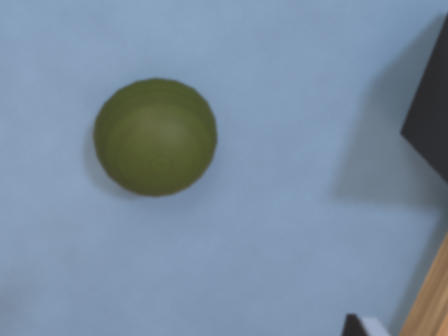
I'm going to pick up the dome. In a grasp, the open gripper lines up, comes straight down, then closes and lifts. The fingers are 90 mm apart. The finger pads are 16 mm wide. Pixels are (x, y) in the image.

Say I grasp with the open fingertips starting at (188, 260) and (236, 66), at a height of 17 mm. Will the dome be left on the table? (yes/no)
yes
